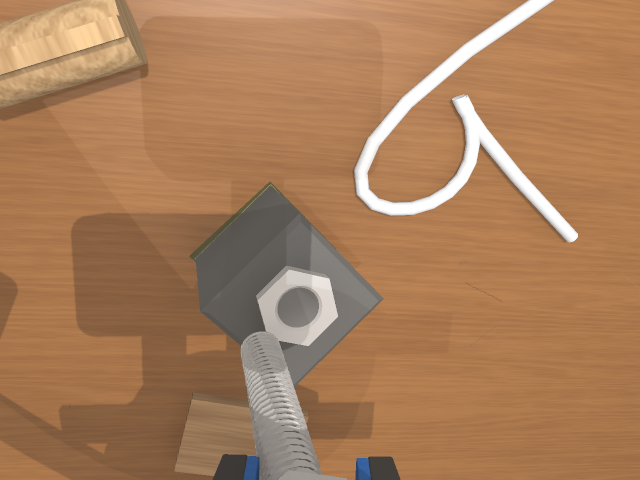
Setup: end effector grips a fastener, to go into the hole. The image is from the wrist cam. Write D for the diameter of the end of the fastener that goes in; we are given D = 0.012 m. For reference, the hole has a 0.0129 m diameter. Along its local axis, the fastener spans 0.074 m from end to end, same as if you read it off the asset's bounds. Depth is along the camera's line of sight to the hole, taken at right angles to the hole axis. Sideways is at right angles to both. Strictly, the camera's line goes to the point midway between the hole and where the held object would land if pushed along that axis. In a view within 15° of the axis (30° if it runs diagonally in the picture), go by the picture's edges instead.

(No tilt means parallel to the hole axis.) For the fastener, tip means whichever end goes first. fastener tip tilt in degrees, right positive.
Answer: 2
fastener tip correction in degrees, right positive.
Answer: -2
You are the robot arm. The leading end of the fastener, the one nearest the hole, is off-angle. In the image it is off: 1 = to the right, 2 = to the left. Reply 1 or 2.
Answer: 1
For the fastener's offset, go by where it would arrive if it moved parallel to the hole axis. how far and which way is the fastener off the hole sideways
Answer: 15.0 mm left
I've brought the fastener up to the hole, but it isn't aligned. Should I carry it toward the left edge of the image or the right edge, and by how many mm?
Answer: The right edge, 15.0 mm
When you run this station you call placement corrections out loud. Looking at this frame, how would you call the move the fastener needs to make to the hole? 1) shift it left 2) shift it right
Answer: 2
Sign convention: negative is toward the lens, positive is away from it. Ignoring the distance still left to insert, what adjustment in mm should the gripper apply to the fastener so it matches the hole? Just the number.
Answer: -4.9
